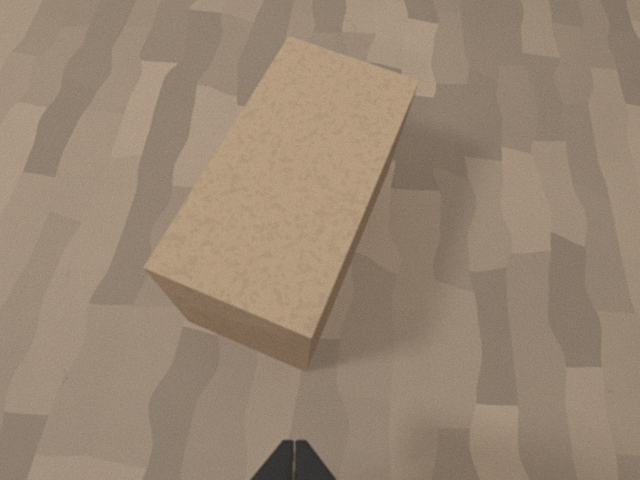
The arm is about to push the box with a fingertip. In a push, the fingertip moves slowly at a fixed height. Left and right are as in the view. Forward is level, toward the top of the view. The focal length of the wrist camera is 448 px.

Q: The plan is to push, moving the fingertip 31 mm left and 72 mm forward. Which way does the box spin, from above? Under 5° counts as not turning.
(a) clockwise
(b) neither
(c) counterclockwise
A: a

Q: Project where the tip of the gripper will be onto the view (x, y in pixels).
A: (205, 218)

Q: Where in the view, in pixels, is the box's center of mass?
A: (297, 207)

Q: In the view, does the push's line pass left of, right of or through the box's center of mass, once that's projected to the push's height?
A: Left of it
